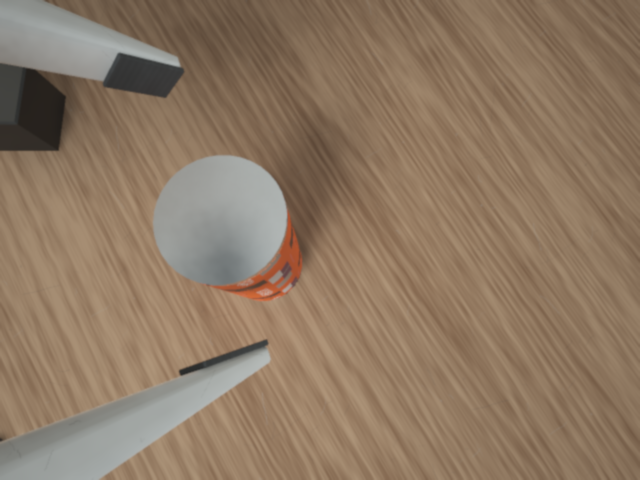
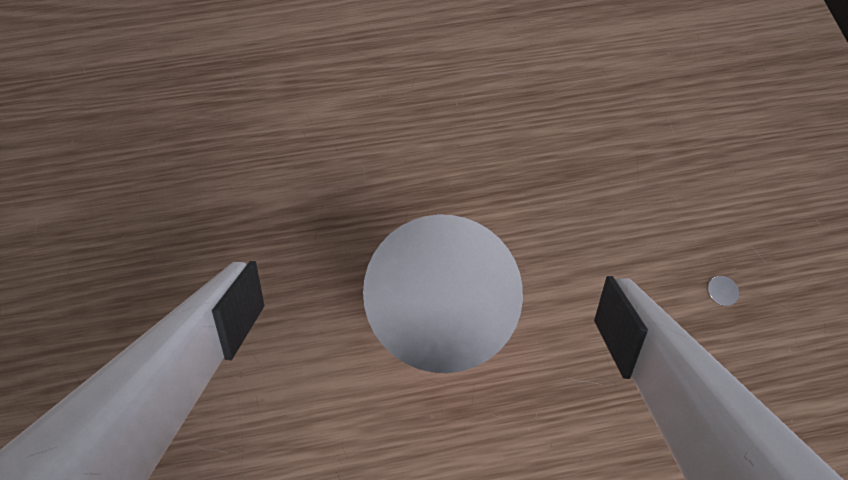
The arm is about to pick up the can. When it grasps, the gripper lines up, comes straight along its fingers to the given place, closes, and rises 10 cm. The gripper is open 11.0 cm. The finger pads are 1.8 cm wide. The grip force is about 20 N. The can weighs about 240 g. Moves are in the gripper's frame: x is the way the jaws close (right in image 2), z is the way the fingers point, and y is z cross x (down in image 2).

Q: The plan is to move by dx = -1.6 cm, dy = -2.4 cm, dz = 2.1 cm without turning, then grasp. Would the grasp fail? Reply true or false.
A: true
